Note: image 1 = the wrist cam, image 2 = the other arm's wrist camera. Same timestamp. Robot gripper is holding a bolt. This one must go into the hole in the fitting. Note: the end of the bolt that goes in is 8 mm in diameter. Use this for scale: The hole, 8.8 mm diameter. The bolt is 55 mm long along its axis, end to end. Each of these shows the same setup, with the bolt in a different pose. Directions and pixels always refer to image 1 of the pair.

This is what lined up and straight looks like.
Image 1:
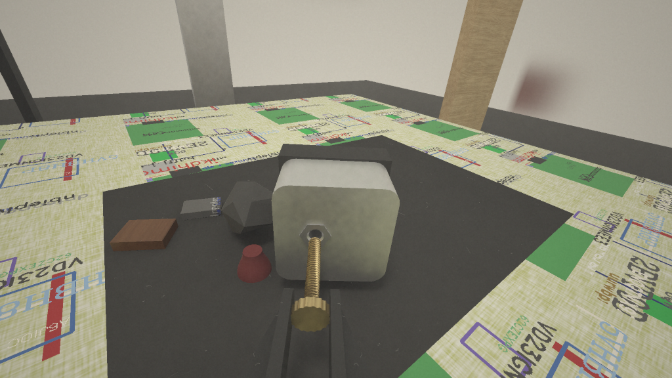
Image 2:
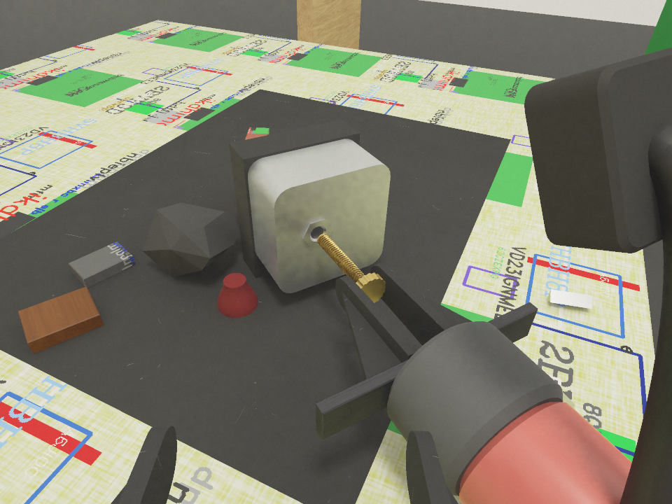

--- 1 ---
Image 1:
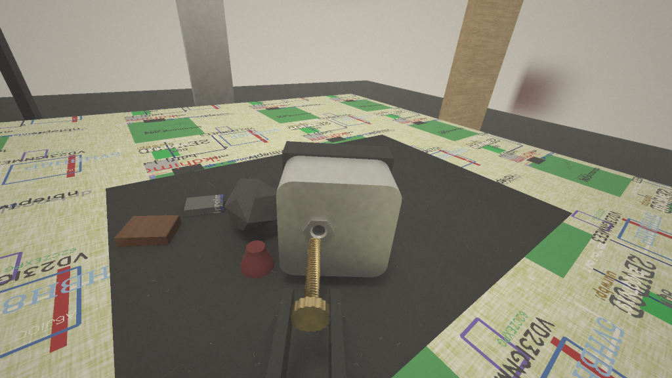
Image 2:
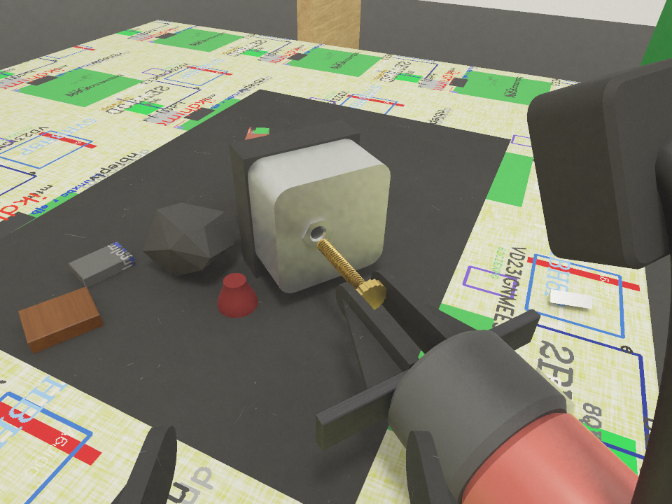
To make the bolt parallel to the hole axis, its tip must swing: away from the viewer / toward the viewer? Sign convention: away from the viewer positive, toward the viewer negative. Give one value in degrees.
0
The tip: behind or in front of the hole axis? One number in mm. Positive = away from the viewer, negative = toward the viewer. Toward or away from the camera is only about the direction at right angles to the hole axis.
0.7
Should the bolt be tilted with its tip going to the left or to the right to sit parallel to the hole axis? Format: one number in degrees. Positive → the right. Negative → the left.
0
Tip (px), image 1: (315, 241)
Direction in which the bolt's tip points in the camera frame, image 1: [-0.03, -0.49, 0.87]
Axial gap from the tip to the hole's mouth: 9.2 mm

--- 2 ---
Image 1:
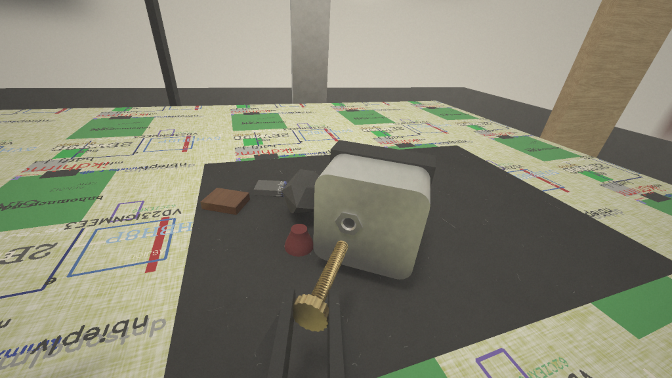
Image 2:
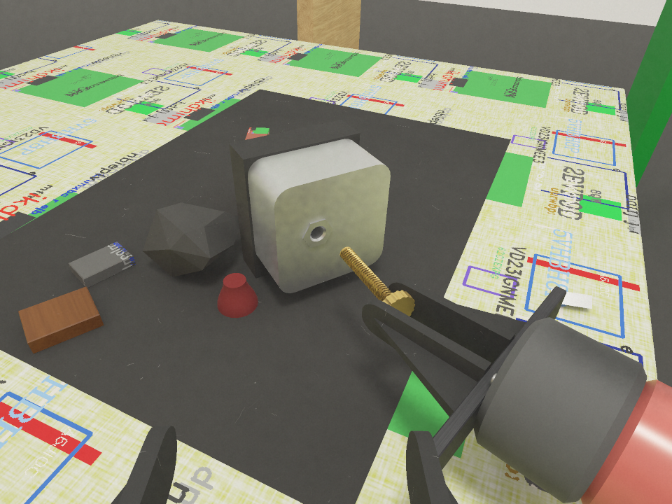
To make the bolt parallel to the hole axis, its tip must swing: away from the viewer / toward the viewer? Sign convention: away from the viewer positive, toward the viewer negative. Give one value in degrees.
-1
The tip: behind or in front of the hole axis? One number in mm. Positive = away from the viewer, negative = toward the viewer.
-4.6
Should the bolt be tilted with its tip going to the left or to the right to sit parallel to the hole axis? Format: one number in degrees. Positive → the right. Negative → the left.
-1
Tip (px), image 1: (342, 245)
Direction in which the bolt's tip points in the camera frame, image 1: [0.31, -0.45, 0.84]
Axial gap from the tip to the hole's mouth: 27.9 mm

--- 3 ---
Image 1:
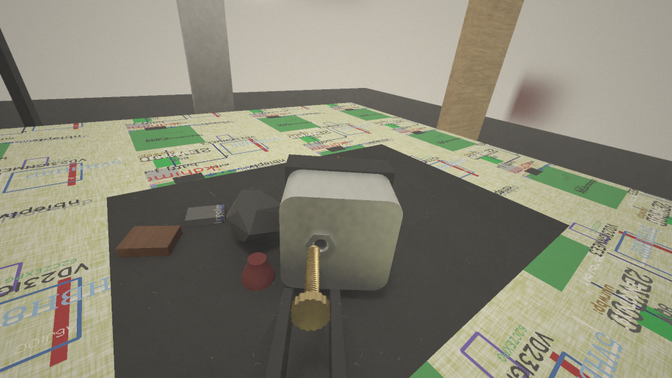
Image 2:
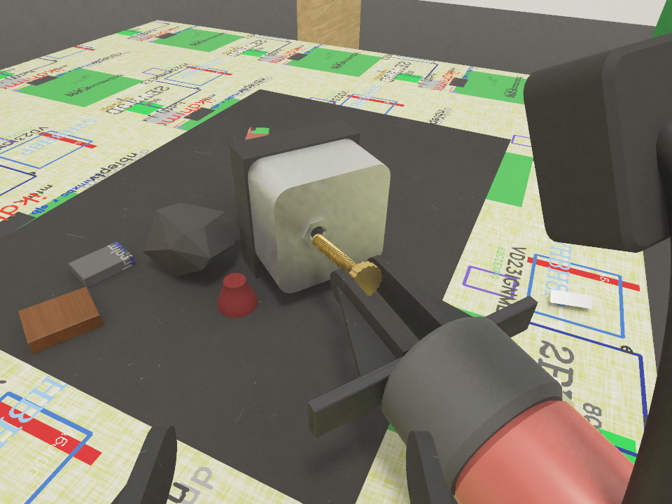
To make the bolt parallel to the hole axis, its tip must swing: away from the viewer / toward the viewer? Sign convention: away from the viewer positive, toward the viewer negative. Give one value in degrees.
-9
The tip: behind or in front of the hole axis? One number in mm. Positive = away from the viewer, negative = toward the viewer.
-1.5
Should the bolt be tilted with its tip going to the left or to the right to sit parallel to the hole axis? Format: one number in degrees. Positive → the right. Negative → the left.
0
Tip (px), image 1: (313, 250)
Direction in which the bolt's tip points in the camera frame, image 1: [-0.05, -0.34, 0.94]
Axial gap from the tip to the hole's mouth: 6.6 mm

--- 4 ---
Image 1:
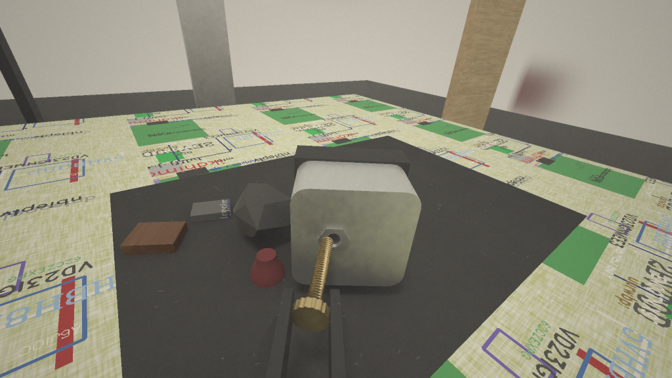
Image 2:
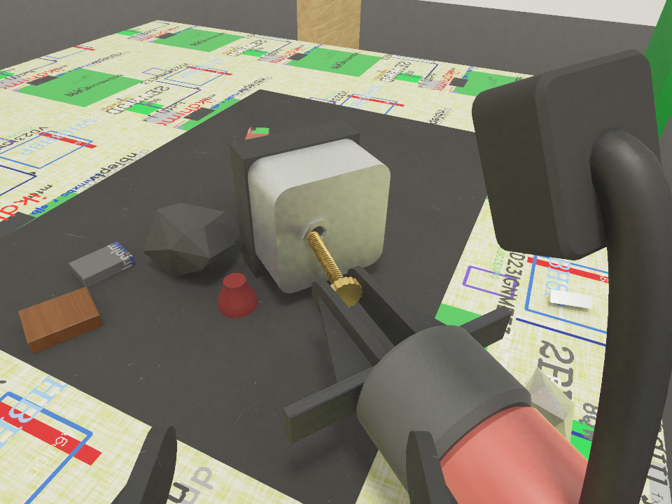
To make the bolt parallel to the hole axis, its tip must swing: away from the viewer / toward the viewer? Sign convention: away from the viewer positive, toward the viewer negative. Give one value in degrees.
1
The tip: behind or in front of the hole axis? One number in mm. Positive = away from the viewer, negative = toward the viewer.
-0.2
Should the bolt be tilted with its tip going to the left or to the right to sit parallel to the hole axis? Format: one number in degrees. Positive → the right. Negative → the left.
-9
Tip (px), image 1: (327, 241)
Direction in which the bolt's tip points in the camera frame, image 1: [0.12, -0.51, 0.85]
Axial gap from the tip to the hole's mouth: 0.7 mm

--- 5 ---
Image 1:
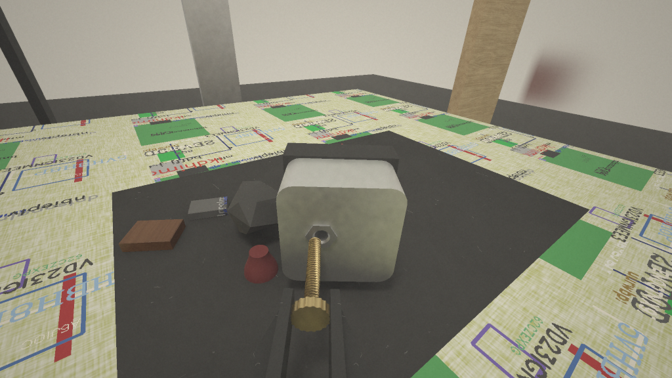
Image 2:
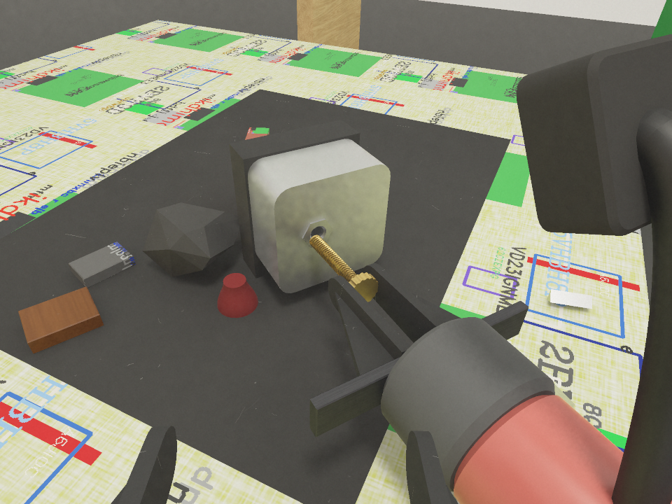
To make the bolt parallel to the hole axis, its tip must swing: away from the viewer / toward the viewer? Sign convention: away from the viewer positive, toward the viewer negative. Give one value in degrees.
-1
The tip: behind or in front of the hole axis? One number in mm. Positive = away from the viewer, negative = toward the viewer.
1.8
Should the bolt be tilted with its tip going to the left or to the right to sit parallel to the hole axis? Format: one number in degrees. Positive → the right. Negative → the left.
1
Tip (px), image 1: (315, 241)
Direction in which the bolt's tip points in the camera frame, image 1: [-0.03, -0.49, 0.87]
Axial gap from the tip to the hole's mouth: 2.8 mm
